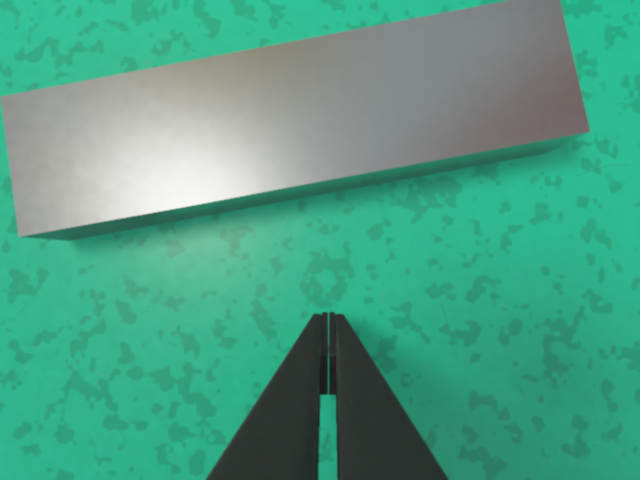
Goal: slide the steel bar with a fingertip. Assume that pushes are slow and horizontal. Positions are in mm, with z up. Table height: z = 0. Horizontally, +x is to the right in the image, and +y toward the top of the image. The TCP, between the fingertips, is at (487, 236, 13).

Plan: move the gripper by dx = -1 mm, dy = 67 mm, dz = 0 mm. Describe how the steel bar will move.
It slides, and turns counterclockwise by about 20° (seen from above).

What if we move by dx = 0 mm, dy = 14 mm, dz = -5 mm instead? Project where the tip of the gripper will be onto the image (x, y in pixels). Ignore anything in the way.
(327, 279)

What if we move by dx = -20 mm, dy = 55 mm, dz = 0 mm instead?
(261, 139)

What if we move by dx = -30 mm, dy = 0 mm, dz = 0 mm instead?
(223, 329)
